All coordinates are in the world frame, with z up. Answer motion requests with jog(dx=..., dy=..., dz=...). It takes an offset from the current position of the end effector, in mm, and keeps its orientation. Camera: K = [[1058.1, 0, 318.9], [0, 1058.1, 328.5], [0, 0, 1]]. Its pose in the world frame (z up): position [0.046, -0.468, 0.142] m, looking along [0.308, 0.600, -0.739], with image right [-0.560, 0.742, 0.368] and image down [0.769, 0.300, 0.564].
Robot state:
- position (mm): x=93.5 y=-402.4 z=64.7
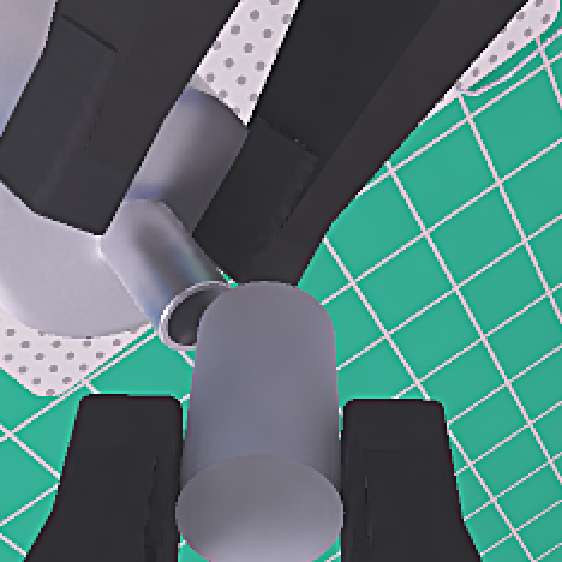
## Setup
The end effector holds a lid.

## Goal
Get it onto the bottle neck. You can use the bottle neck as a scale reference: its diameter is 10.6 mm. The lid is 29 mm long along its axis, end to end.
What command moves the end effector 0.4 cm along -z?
jog(dx=0.0, dy=0.0, dz=-4.0)

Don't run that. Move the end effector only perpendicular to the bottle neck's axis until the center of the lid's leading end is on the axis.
jog(dx=3.1, dy=-4.7, dz=1.0)
